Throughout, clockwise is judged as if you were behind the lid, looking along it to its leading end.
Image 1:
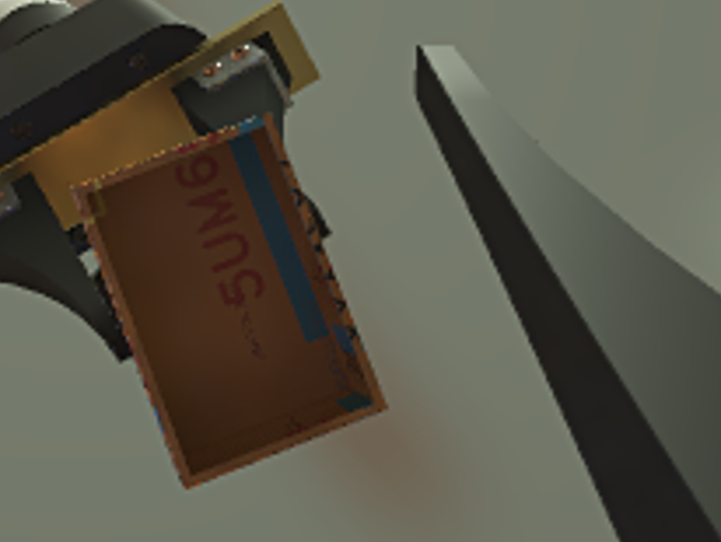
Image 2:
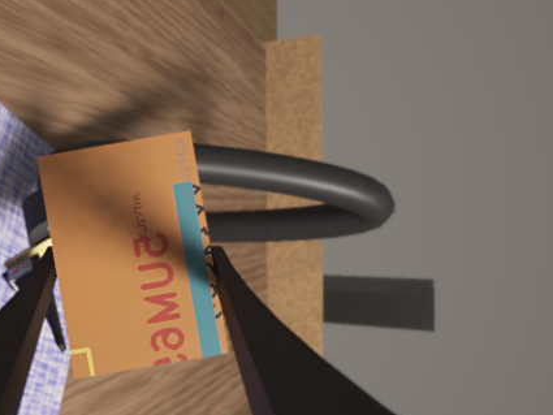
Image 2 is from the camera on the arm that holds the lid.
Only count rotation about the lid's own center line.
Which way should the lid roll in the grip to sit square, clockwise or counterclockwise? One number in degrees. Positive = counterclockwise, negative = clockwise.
-10
